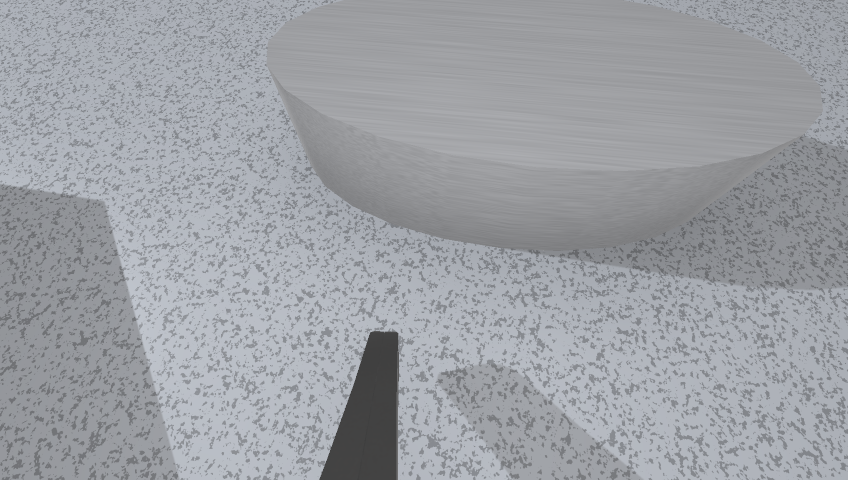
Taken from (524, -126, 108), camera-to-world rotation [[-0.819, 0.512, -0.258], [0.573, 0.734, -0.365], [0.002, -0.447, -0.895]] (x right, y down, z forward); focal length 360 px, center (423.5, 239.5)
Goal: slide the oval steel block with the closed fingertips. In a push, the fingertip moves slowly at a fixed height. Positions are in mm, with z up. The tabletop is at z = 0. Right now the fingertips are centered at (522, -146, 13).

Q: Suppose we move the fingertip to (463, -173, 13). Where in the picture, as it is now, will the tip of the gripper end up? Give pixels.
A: (492, 169)

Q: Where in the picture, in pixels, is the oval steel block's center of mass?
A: (515, 122)

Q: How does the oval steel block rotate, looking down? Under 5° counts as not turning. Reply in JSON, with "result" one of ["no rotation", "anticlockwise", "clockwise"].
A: {"result": "no rotation"}
